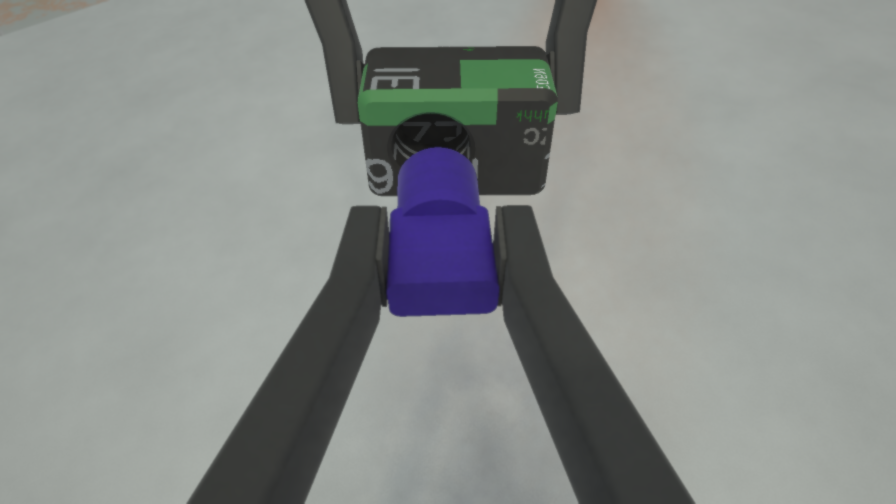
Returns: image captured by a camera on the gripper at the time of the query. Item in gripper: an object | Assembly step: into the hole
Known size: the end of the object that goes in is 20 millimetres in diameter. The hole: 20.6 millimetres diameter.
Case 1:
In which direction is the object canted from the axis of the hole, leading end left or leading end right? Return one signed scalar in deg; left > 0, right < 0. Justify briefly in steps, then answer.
Leading end at (437,178)
30 mm back along its center line: (441,264)
If it were straight, that would be at (436,264)
The difference has a component of 5.1 px right
At about 4.57 px/mm, that's 5.1 / 4.57 = 1.1 mm
Its tail end leans asin(1.1 / 30) = 2° that way, so its leading end points left
Final answer: 2
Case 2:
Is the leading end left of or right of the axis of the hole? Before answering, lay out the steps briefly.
Leading end at (437,178), hole at (431,150)
Gap along the axis ≈ 5.5 mm
Pushed straight in, it lands at (437,165)
Its miss has a component of 6.4 px right
Scale that way ≈ 3.87 px/mm
Offset = 6.4 / 3.87 = 1.7 mm
Final answer: right
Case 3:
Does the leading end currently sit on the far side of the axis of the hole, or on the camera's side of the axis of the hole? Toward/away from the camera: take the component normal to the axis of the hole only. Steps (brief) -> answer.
Leading end at (437,178), hole at (431,150)
Gap along the axis ≈ 5.5 mm
Pushed straight in, it lands at (437,165)
Its miss has a component of 14.7 px away from the camera
Scale that way ≈ 3.15 px/mm
Offset = 14.7 / 3.15 = 4.7 mm
Final answer: far side
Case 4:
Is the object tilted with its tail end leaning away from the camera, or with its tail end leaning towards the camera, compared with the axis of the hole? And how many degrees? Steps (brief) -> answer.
If it were straight, the object would be seen about 39° from end-on
It's seen about 39° from end-on
Its tail end leans 39 - 39 = 0°
Final answer: 0°
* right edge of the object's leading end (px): (474,178)
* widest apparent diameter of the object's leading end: 74 px
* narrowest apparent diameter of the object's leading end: 58 px
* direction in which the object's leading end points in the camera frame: [-0.04, -0.72, 0.70]
